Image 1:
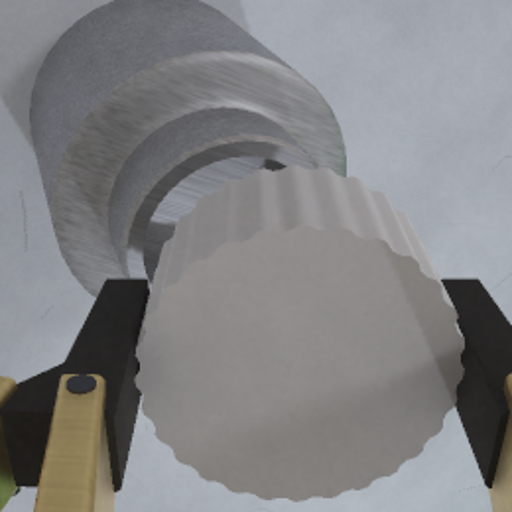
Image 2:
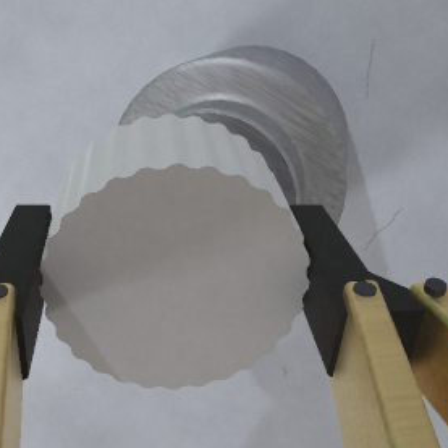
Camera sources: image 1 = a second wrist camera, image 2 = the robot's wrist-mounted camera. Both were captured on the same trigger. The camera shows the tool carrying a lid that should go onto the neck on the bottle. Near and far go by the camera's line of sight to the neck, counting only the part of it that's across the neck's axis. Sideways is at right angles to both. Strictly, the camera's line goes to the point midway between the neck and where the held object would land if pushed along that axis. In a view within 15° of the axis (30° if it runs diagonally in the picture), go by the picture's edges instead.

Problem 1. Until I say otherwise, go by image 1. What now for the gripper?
Tilt the lid's rear end 13 degrees right and 17 degrees to the far side, pivoting on its leading end. Move the lid 3.9 mm left and 2.7 mm to the near side. Then slide it straight on.
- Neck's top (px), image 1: [234, 241]
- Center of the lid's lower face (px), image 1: [293, 298]
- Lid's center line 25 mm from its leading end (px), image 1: [300, 365]
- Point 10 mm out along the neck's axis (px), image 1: [249, 265]
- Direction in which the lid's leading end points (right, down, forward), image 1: [0.03, -0.39, 0.92]
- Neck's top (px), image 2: [208, 199]
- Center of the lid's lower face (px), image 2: [169, 223]
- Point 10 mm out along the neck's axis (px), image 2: [200, 210]
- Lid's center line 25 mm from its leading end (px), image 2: [174, 278]
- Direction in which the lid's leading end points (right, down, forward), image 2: [0.03, -0.39, 0.92]
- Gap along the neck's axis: 23.5 mm
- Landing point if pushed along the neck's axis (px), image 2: [192, 196]
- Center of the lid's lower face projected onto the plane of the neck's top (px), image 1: [253, 240]

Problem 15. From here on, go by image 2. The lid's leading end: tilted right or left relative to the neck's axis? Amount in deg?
Left, 20 degrees

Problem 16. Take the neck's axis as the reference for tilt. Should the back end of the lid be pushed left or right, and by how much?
Left, 20°

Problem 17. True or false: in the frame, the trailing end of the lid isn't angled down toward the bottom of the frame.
False
